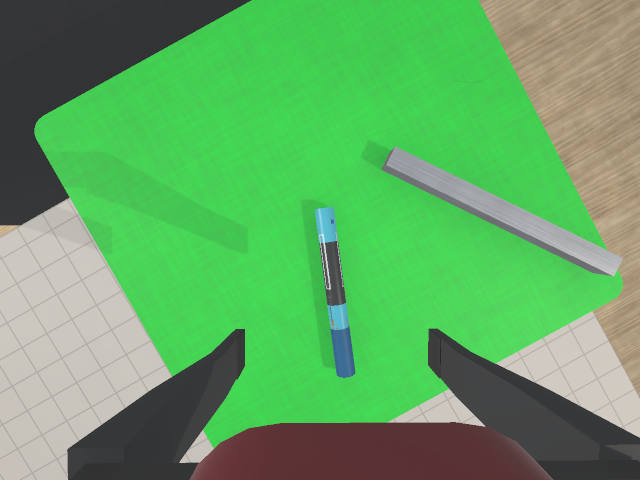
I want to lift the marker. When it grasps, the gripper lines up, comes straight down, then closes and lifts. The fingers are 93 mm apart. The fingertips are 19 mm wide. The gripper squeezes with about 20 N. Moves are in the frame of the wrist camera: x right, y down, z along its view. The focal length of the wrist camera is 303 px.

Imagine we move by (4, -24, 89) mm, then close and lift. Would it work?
No.
